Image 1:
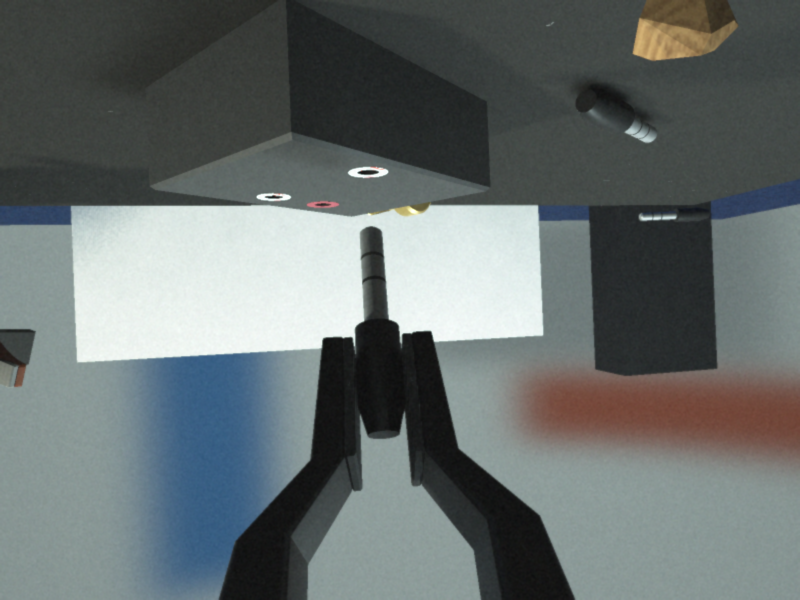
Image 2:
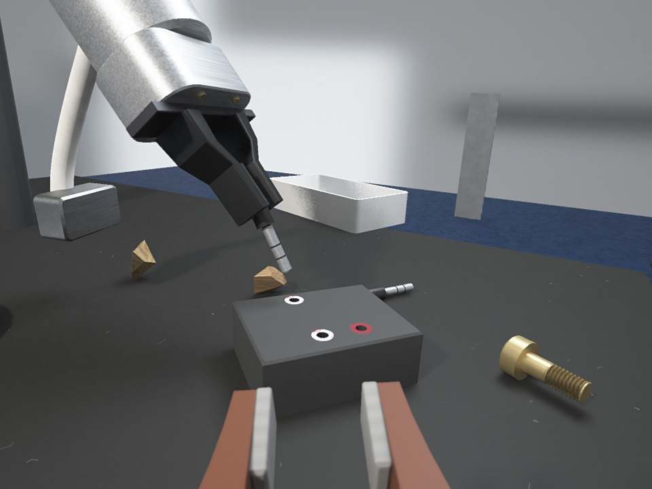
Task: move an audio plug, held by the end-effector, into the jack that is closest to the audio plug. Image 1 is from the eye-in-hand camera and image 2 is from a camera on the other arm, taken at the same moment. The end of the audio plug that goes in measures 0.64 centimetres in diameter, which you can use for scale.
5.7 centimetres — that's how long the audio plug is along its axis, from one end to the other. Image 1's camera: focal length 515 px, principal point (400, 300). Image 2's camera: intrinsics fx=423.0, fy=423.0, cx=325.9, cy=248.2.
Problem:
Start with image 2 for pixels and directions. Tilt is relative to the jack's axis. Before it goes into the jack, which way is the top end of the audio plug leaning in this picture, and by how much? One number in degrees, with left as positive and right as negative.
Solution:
25.5°

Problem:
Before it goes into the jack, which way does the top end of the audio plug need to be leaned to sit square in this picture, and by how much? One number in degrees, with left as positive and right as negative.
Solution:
-25.5°

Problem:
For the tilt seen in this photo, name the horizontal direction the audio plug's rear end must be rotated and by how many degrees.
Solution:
Right, 25.5°

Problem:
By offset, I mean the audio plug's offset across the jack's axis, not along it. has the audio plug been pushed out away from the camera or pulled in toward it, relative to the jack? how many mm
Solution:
pushed out away from the camera, 1.9 mm

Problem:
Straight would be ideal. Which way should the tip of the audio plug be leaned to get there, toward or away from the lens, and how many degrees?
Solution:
Away from the lens, 13.7°

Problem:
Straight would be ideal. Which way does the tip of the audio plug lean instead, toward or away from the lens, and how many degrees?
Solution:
Toward the lens, 13.7°

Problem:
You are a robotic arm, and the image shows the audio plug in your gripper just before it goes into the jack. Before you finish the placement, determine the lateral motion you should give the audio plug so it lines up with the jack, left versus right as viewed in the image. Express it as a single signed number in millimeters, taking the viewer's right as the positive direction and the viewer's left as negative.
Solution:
+4.2 mm

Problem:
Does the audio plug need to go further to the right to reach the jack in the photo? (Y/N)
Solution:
Y
